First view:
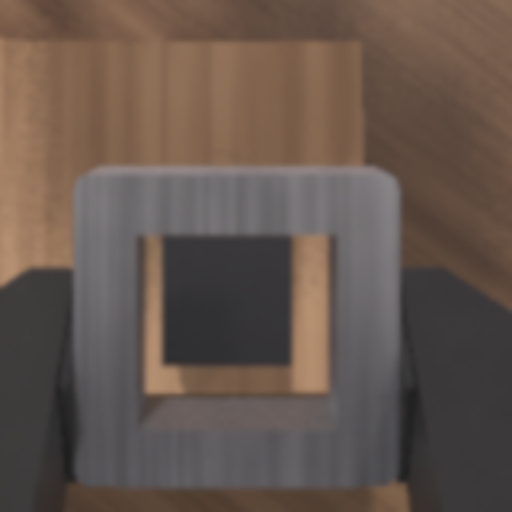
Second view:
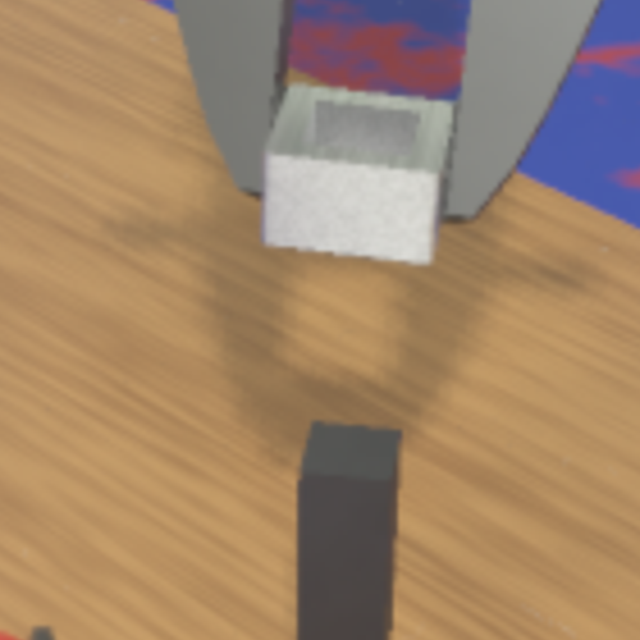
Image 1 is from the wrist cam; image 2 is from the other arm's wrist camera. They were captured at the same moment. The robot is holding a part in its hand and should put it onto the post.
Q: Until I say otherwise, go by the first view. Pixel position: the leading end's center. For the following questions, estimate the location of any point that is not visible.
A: (236, 309)

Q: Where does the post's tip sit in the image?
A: (227, 302)

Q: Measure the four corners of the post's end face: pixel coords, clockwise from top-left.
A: (161, 237), (293, 237), (293, 365), (161, 366)

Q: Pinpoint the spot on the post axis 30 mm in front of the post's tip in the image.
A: (236, 336)

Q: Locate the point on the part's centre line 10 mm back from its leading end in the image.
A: (236, 329)

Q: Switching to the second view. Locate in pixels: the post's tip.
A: (350, 450)

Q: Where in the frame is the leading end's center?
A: (356, 218)

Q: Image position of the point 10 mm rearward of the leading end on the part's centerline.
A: (361, 143)

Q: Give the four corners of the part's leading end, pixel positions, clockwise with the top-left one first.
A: (286, 172), (448, 191), (431, 266), (258, 245)

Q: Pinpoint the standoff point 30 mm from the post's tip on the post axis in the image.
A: (356, 257)

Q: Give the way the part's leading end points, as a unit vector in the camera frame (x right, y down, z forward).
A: [-0.07, 0.76, 0.64]

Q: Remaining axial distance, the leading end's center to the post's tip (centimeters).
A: 3.72 cm

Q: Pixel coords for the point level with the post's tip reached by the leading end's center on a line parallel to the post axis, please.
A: (349, 461)

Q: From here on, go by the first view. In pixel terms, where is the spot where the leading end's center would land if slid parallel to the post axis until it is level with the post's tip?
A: (225, 274)

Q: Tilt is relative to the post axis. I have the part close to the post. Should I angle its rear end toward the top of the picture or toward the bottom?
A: Top

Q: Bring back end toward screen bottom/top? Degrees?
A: Toward screen top, 2°

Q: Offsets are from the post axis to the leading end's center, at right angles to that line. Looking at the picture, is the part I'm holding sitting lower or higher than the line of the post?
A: higher
